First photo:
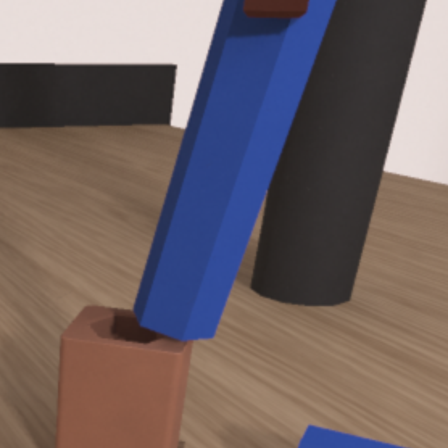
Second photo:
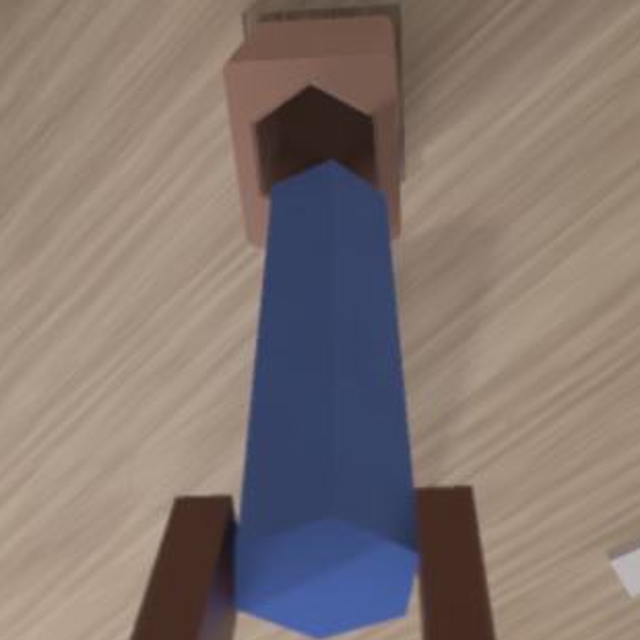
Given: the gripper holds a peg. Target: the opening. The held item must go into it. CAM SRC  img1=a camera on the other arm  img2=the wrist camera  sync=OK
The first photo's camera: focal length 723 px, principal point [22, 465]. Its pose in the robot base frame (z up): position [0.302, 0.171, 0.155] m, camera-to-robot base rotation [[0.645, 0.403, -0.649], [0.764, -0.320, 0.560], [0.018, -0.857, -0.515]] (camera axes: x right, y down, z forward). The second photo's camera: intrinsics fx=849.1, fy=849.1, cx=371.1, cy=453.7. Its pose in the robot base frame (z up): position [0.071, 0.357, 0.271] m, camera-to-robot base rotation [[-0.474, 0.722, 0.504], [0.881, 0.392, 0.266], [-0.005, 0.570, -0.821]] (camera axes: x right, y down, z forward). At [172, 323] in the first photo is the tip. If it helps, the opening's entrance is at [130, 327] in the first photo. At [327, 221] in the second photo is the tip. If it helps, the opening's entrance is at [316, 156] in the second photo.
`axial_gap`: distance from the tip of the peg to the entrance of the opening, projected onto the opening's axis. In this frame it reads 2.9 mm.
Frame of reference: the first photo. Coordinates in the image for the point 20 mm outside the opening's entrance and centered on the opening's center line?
[135, 274]
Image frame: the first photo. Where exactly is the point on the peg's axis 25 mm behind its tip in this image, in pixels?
[193, 257]
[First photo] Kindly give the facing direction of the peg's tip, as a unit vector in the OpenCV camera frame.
[-0.19, 0.83, 0.53]
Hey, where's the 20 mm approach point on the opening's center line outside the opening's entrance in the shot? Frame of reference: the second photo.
[311, 181]
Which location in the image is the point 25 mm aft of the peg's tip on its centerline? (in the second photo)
[326, 276]
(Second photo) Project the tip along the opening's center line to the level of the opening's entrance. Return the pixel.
[327, 217]
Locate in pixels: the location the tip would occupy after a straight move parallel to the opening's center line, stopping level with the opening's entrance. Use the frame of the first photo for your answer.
[171, 330]
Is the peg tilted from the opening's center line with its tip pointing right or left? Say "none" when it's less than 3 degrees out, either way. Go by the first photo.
Left
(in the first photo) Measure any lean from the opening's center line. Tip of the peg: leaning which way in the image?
Left
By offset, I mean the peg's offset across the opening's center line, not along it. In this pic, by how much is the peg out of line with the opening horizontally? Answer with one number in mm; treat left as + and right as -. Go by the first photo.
-15.2 mm
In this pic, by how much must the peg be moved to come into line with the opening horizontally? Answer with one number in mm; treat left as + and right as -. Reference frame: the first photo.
+15.2 mm
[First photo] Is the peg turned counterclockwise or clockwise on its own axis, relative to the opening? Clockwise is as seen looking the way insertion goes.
Clockwise
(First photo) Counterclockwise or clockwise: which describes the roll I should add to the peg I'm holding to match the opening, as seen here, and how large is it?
Counterclockwise, 9°.
